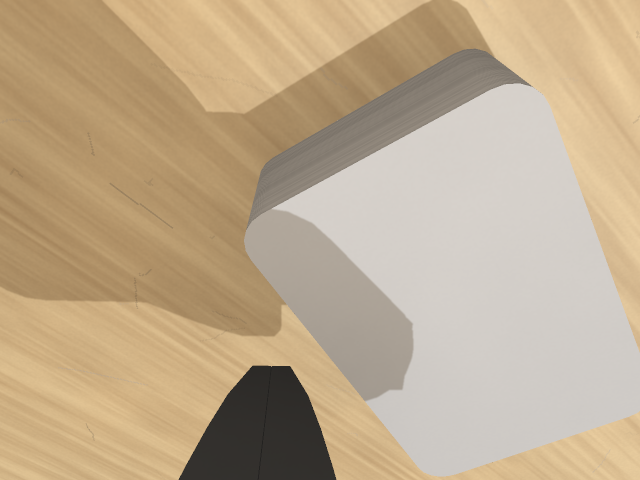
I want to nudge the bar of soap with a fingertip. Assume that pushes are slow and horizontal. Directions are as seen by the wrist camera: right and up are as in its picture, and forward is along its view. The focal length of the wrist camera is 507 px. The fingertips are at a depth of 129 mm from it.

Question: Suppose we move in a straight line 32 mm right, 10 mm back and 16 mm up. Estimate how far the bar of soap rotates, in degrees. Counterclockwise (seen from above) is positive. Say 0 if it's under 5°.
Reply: 0

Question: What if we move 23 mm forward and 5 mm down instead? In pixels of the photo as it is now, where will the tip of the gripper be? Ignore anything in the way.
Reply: [279, 378]
